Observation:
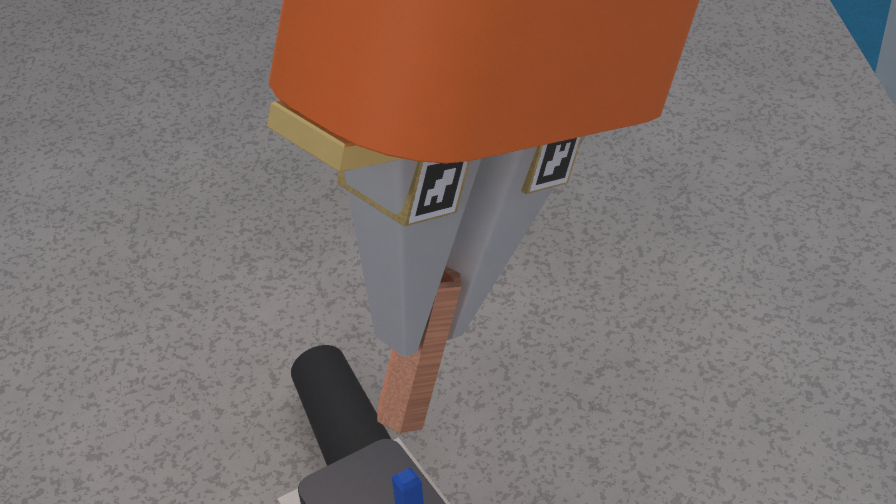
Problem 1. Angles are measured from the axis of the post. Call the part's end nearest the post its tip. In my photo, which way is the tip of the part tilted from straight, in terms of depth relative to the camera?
Toward the camera
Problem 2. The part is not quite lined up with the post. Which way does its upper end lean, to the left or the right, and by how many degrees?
To the right, 17°
